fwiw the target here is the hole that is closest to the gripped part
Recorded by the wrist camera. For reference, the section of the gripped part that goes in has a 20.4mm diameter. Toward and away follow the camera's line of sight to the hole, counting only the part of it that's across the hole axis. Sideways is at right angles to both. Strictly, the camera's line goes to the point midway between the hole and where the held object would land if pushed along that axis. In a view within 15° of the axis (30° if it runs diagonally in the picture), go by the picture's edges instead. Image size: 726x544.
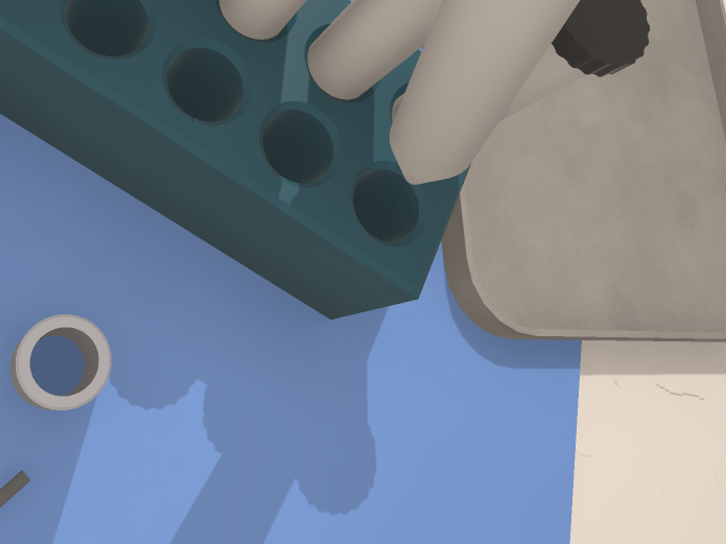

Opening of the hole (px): [390, 203]
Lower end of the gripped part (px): [414, 175]
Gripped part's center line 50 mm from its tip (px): [475, 60]
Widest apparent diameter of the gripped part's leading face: 20 px
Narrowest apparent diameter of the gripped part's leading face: 17 px
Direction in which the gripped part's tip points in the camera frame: [0.00, 0.41, 0.91]
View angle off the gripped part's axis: 30°
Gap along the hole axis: 12 mm
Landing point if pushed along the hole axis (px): [389, 188]
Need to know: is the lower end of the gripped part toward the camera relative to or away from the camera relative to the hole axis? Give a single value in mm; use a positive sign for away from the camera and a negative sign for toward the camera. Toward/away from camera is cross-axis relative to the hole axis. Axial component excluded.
2
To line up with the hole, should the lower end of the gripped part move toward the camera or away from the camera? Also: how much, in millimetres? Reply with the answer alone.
Toward, 2 mm
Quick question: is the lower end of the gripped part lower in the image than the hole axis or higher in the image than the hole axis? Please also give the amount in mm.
Higher, 4 mm
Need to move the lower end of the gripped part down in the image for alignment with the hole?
Yes
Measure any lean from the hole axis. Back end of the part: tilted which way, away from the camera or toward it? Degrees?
Toward the camera, 14°
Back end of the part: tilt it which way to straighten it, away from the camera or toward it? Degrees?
Away from the camera, 14°
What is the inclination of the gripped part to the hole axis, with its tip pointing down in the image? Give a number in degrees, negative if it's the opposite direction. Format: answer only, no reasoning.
17
